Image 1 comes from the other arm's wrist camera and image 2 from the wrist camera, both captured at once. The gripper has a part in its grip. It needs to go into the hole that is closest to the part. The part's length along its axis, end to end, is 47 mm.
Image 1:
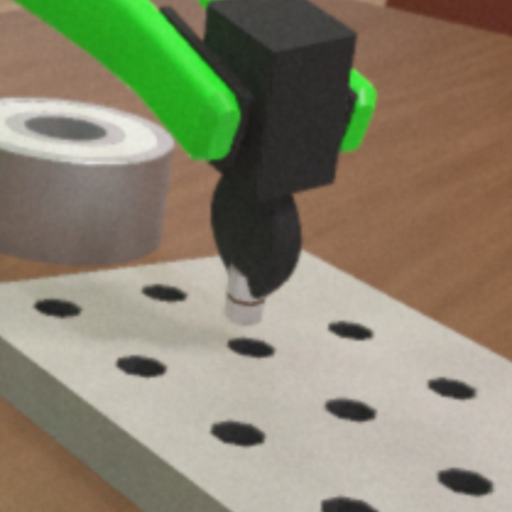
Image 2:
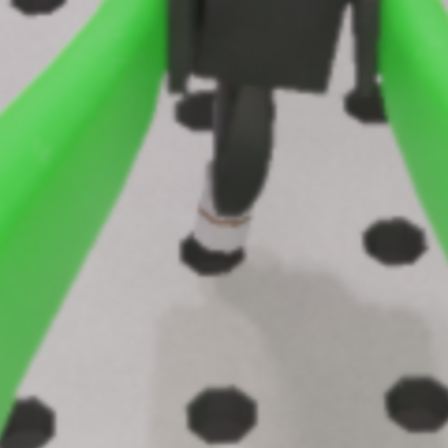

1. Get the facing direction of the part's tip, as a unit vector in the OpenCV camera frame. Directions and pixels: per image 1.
[-0.06, 0.81, 0.59]
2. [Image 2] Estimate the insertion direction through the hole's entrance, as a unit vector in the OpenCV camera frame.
[-0.02, 0.73, 0.68]
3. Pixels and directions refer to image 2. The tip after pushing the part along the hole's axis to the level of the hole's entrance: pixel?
(220, 263)
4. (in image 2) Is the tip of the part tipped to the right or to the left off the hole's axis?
Left
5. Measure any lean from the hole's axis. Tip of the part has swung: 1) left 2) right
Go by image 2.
1
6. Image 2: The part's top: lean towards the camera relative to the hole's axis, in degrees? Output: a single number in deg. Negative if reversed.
-8.5
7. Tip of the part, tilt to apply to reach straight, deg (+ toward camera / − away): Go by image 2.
-8.5°
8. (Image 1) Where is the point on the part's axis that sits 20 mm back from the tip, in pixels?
(258, 198)
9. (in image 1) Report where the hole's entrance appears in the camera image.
(251, 347)
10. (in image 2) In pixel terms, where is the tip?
(219, 234)
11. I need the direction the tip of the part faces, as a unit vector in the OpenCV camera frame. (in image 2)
[-0.18, 0.82, 0.55]
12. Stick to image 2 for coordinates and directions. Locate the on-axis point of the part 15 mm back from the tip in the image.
(242, 122)
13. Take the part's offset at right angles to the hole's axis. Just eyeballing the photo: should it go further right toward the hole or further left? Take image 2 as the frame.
It should go further left.
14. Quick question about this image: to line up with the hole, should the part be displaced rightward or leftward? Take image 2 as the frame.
It should be displaced leftward.
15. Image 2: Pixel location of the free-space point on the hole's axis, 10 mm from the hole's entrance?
(210, 188)
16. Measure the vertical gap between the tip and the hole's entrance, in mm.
5
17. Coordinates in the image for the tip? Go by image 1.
(244, 314)
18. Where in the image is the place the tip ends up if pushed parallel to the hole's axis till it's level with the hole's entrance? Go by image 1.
(239, 343)
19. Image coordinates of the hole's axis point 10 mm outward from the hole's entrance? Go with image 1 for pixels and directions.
(262, 285)
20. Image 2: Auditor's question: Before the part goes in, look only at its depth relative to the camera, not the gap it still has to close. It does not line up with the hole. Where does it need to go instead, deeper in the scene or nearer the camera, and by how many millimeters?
Deeper in the scene, 2 mm
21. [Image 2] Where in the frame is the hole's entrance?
(212, 250)
